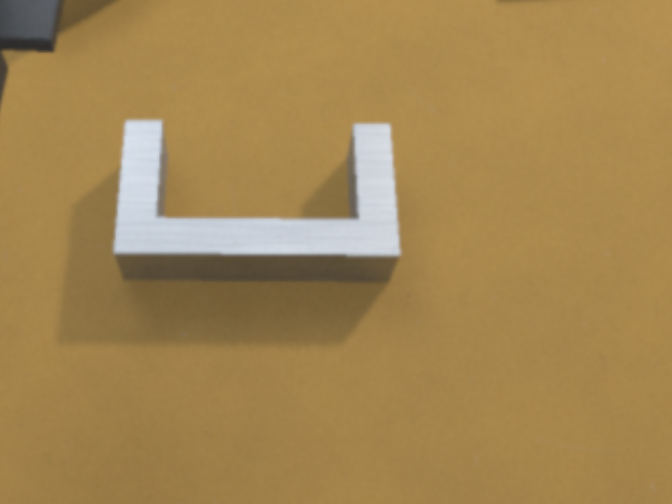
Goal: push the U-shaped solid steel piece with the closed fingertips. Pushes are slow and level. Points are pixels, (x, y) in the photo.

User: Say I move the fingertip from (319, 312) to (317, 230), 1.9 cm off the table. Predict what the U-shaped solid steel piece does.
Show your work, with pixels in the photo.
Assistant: In the photo, it goes mostly up.
The center of mass is at (257, 220).
The push's line passes right of the center of mass.
Pushing up, right of the center of mass, turns it counterclockwise.
Answer: It slides, and turns counterclockwise by about 20° (seen from above).
